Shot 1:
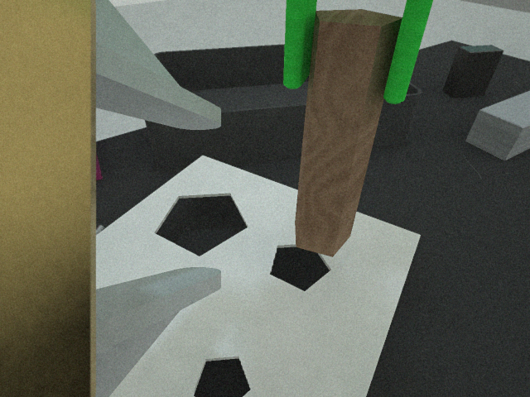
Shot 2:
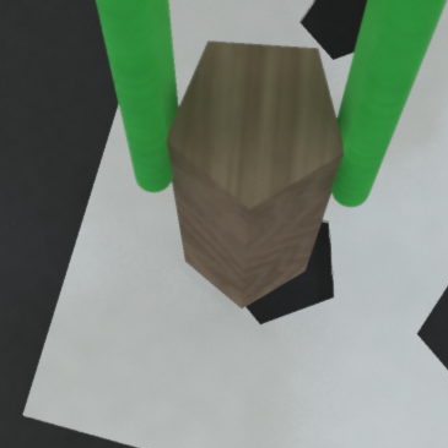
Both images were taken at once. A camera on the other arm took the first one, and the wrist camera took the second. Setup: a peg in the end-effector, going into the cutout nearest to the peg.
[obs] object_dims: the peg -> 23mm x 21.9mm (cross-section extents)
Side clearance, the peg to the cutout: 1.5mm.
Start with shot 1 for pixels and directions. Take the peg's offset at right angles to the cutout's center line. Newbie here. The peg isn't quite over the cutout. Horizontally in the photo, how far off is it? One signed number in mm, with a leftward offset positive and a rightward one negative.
-7.0 mm

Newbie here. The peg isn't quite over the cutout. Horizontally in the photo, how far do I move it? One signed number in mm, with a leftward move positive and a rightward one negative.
+7.0 mm

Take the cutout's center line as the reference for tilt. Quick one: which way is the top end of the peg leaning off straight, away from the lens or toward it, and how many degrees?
Away from the lens, 3°

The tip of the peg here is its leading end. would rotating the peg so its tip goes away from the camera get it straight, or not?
yes

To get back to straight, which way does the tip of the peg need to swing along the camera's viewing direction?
Away from the camera

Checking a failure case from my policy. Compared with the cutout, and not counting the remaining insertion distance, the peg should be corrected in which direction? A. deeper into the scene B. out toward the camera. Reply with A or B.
B

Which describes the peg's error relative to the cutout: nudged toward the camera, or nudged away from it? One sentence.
It's nudged away from the camera.

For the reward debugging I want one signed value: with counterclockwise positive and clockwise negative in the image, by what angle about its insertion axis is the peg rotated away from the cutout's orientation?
11°

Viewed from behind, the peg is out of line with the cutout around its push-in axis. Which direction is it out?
Counterclockwise
